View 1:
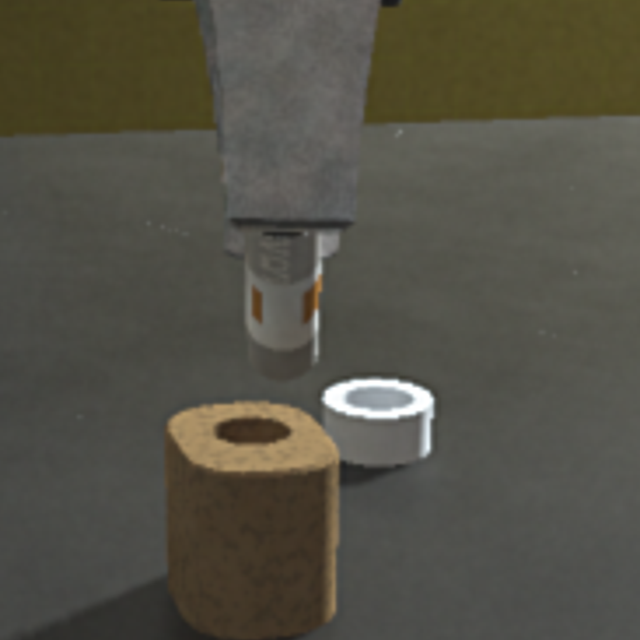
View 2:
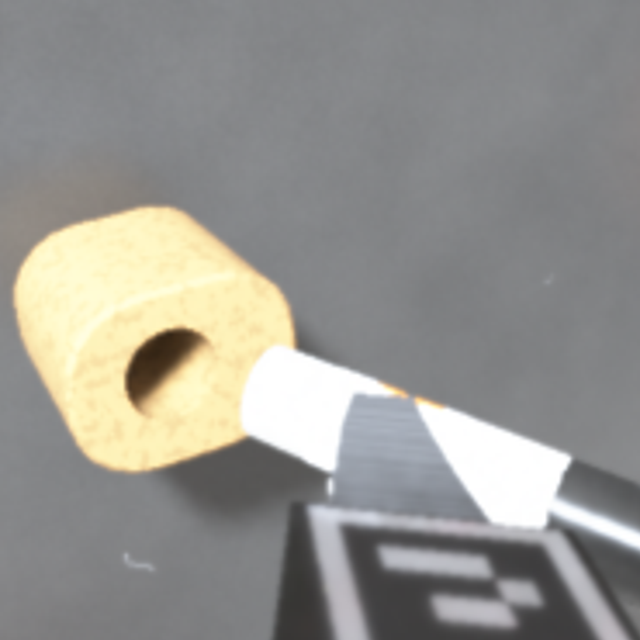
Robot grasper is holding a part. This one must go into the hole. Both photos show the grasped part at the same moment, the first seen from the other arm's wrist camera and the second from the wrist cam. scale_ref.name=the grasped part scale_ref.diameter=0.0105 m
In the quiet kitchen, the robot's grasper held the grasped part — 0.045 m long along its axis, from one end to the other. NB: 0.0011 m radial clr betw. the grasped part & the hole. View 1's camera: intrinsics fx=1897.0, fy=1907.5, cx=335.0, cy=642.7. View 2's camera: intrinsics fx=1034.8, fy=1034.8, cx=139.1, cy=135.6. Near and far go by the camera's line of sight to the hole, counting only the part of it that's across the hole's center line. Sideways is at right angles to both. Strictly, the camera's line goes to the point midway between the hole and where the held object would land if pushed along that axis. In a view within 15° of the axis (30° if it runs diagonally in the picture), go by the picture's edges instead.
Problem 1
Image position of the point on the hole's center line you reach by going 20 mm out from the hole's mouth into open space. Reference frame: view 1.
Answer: [251, 305]

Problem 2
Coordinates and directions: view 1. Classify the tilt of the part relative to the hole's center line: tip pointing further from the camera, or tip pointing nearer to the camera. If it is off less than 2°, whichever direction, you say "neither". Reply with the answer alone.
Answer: Further

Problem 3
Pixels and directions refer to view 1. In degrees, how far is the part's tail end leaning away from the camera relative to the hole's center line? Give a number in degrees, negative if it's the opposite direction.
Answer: -35

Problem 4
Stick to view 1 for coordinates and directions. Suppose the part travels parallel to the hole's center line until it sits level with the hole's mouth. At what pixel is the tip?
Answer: [282, 442]

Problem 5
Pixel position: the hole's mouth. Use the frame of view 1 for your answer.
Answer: [251, 430]

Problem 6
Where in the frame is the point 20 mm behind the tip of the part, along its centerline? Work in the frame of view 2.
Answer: [433, 459]

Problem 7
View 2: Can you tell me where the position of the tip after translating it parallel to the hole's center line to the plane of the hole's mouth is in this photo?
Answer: [214, 337]

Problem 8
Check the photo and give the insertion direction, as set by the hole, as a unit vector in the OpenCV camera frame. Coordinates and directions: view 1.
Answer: [-0.02, 0.89, 0.45]

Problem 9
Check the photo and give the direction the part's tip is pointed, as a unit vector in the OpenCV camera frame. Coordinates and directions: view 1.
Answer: [-0.03, 0.48, 0.88]

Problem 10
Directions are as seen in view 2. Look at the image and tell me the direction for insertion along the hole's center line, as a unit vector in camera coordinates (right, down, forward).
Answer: [-0.33, -0.24, 0.91]

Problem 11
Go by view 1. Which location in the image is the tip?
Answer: [282, 354]

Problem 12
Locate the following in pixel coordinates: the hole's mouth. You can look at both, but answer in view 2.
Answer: [171, 374]

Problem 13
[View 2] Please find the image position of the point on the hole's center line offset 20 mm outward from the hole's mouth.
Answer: [238, 457]

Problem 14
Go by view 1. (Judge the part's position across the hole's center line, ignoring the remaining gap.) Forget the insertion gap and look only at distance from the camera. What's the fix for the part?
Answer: Move it away from the camera.

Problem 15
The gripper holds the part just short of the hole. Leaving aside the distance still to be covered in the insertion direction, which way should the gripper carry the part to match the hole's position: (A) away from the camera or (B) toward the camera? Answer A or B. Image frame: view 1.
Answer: A

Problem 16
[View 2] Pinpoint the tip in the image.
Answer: [263, 389]
